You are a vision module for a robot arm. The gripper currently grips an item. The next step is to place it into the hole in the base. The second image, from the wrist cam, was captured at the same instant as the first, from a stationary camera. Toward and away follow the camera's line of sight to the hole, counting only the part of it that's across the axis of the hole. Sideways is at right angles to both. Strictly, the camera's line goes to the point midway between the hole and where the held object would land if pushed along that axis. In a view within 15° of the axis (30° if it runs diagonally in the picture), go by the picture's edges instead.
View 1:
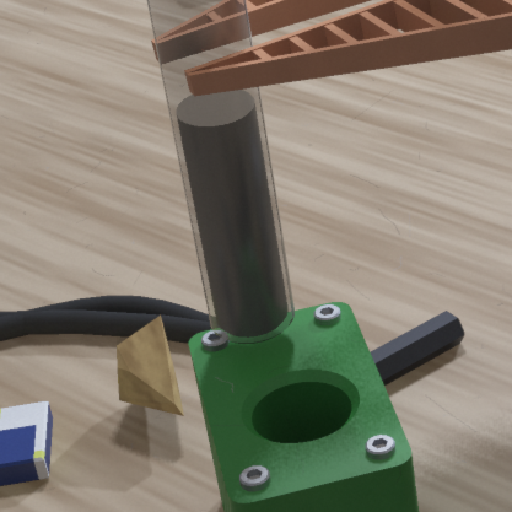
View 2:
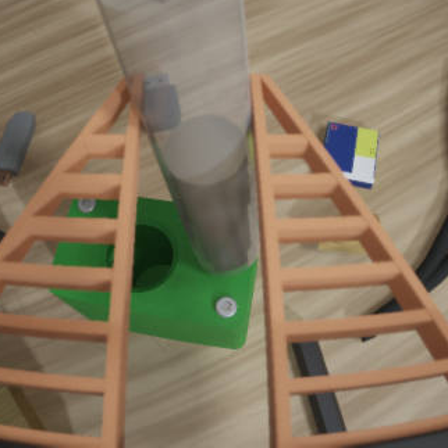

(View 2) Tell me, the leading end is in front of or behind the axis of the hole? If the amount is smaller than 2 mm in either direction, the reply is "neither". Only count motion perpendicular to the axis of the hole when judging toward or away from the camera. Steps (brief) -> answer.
View 2: leading end at [226, 247], hole at [138, 253]
View 1: leading end at [253, 320], hole at [300, 405]
Let g be the gap along the axis, d the offset away from view 2's camera, and s the offset to the right in view 2
s ≈ 23.8 mm
In view 2 it looks -11.2 mm out along the axis: 0.39 g + 0.9 d - 0.2 s = -11.2
In view 1 it looks 19.0 mm out along the axis: 0.8 g - 0.36 d + 0.49 s = 19.0
Solving: g = 5.0 mm, d = -9.3 mm
So: in front

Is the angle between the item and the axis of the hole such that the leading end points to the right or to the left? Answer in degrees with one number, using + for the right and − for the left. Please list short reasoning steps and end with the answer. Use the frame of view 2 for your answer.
Leading end at [226, 247]
50 mm back along its center line: [205, 151]
If it were straight, that would be at [214, 151]
The difference has a component of 8.4 px to the left
At about 5.5 px/mm, that's 8.4 / 5.5 = 1.5 mm
Its top leans asin(1.5 / 50) = 2° that way, so its leading end points to the right
So: 2

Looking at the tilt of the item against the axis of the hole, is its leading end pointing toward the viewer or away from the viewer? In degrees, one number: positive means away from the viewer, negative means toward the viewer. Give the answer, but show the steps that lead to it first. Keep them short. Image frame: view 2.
Leading end at [226, 247]
50 mm back along its center line: [205, 151]
If it were straight, that would be at [214, 151]
The difference has a component of 4.1 px away from the viewer
At about 4.76 px/mm, that's 4.1 / 4.76 = 0.9 mm
Its top leans asin(0.9 / 50) = 1° that way, so its leading end points toward the viewer
So: -1

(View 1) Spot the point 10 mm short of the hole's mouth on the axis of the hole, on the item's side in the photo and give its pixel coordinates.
[293, 364]

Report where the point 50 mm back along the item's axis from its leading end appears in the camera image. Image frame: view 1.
[216, 111]

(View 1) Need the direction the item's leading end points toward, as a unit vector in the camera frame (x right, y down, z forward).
[0.06, 0.82, 0.57]

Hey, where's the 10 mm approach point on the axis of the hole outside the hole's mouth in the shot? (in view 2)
[130, 241]

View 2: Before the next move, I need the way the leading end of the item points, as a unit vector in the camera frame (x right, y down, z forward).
[0.13, 0.58, 0.80]

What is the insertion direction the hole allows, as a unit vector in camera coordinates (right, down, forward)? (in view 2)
[0.10, 0.58, 0.81]

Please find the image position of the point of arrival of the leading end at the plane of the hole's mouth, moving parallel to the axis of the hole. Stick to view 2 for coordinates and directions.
[227, 253]

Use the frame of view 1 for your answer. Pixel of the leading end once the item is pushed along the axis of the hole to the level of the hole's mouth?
[256, 340]

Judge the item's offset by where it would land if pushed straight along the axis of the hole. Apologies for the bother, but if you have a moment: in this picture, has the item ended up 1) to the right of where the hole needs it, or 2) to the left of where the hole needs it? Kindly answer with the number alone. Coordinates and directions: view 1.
2

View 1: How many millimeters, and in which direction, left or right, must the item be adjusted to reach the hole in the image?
6.4 mm, right
